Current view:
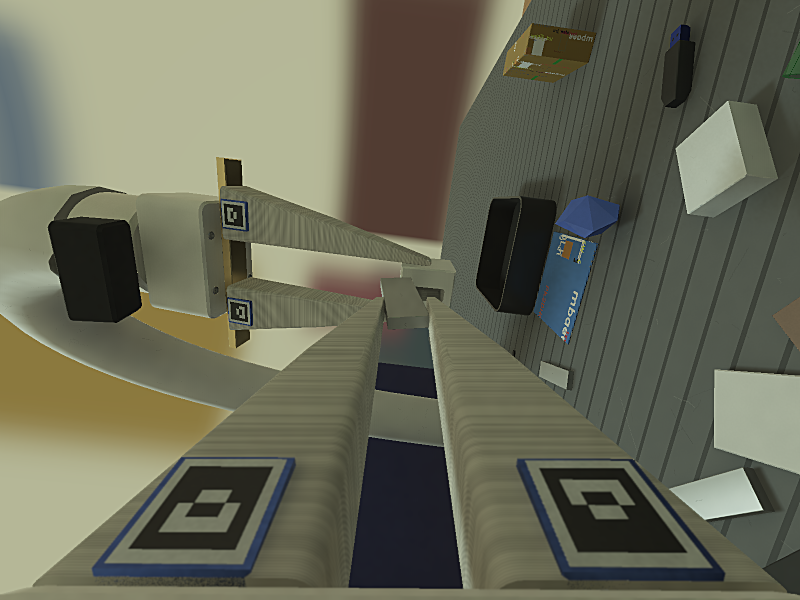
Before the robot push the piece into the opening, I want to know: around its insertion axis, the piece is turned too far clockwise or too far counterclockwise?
Too far counterclockwise
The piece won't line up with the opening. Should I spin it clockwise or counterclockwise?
Spin it 5.8° clockwise.
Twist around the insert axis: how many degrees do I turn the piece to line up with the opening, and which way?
5.8°, clockwise
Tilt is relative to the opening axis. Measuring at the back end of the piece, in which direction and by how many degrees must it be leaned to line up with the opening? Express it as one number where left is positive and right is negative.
+6.6°
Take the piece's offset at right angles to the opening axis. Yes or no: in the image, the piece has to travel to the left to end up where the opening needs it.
No
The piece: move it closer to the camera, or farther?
Farther
